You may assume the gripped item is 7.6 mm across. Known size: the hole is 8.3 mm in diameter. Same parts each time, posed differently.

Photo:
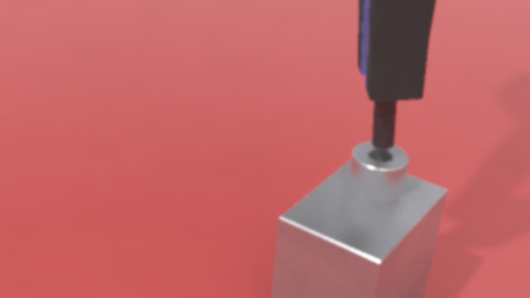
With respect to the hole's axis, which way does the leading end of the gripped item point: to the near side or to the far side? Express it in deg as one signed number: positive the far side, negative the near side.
+1
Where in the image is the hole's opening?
[380, 154]

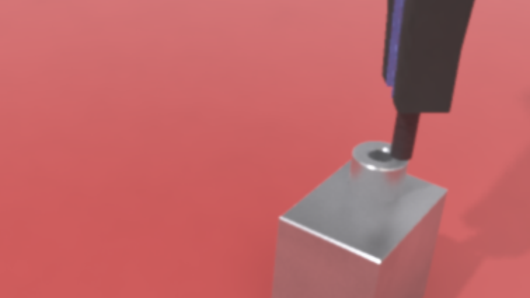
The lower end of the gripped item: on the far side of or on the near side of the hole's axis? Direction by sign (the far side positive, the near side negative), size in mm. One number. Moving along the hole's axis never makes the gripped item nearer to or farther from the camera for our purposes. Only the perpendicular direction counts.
-3.0
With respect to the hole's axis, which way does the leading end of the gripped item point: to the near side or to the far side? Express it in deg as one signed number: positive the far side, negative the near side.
0
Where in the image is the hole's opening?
[380, 154]

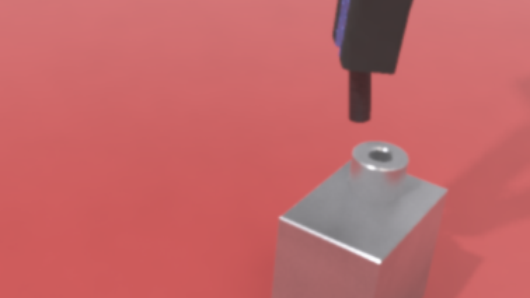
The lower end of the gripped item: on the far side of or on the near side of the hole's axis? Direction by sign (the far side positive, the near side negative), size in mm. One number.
+2.8
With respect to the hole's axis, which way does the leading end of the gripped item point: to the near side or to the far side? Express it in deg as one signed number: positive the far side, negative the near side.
+3
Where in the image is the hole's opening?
[380, 154]

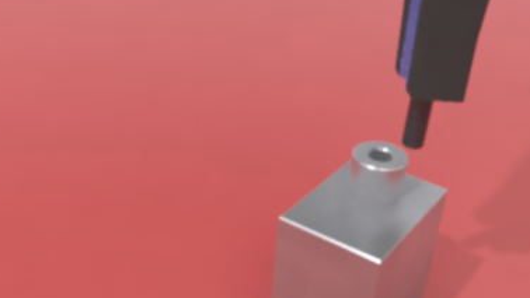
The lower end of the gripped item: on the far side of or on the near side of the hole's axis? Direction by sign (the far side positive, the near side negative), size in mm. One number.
+2.5
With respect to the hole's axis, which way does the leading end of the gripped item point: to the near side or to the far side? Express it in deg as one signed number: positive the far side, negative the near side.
+6
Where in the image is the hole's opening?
[380, 154]
